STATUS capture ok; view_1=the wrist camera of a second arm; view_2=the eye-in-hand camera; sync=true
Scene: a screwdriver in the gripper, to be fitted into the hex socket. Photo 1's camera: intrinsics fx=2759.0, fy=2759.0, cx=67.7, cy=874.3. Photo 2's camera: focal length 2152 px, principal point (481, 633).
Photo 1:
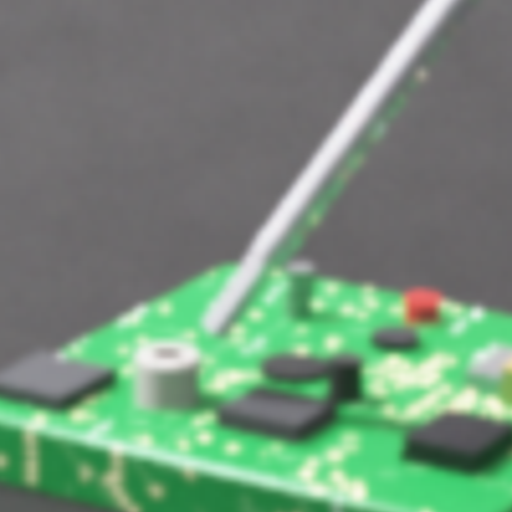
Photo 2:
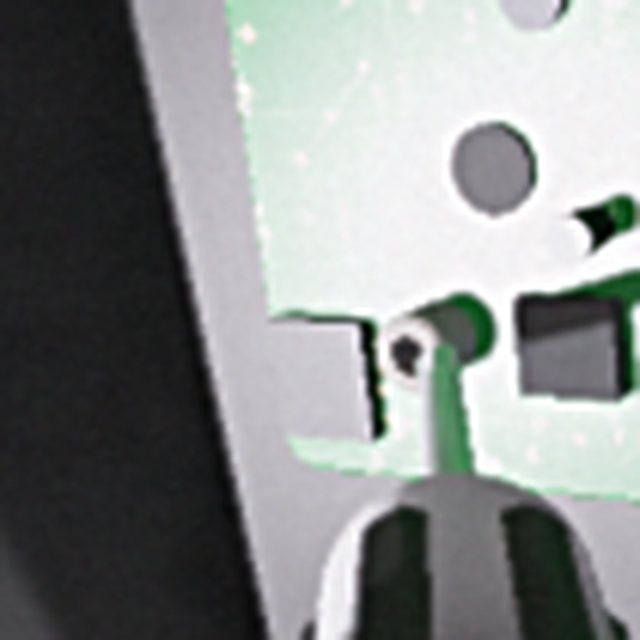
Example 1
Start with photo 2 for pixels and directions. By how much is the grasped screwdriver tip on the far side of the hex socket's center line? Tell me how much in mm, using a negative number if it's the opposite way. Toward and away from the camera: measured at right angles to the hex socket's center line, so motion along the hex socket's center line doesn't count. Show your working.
Photo 2: tip at (439, 363), hex socket at (408, 356)
Photo 1: tip at (215, 329), hex socket at (168, 352)
Let g be the gap along the axis, d the offset away from photo 2's camera, and s the offset downward in photo 2
s ≈ 1.7 mm
In photo 2 it looks -2.0 mm out along the axis: 0.61 g + 0.79 d - 0.01 s = -2.0
In photo 1 it looks 2.4 mm out along the axis: 0.94 g + 0.02 d - 0.33 s = 2.4
Solving: g = 3.3 mm, d = -5.0 mm
Answer: -5.0

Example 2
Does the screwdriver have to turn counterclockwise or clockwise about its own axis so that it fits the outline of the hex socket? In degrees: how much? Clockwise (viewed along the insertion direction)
Can't tell exactly from this view: somewhere between 31 deg clockwise and 4 deg counterclockwise. A closer look or another angle would help.

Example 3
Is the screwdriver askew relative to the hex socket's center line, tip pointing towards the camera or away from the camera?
Away
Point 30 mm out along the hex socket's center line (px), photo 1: (172, 63)
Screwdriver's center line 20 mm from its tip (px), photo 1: (323, 181)
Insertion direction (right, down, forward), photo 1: [0.01, 0.86, 0.50]
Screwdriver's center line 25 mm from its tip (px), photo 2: (445, 432)
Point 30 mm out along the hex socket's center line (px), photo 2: (189, 476)
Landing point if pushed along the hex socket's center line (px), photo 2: (460, 351)
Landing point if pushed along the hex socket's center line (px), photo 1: (214, 360)
